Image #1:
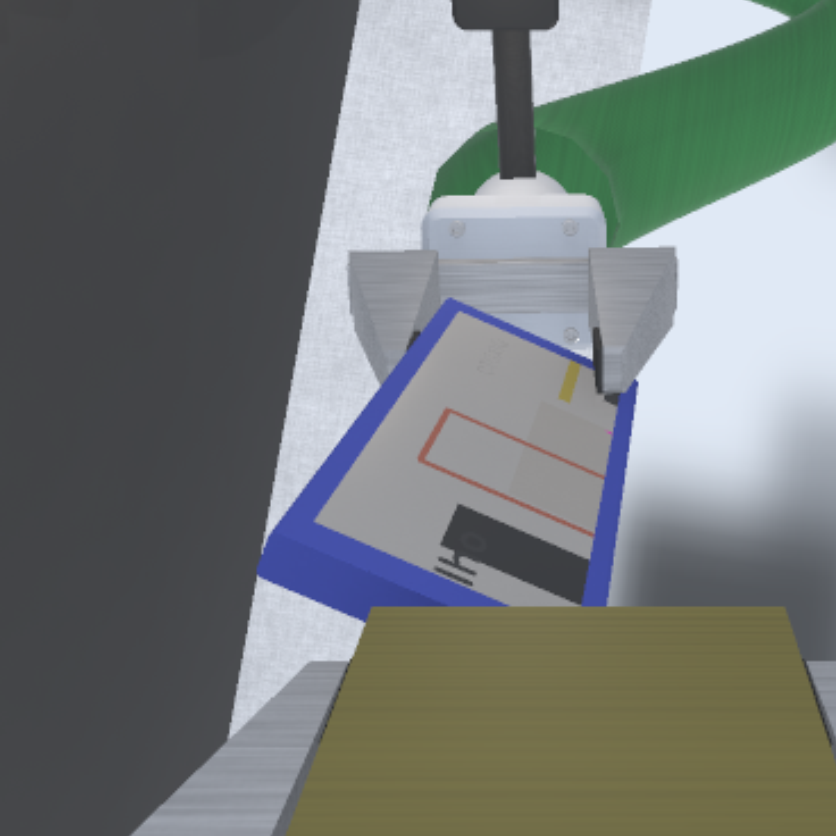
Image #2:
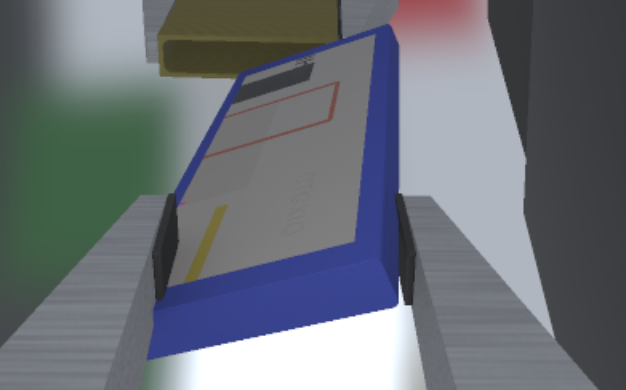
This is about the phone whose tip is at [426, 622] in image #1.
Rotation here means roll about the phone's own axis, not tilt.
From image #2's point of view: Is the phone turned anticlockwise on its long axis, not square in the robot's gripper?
yes
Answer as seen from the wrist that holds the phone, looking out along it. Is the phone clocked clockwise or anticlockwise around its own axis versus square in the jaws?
anticlockwise
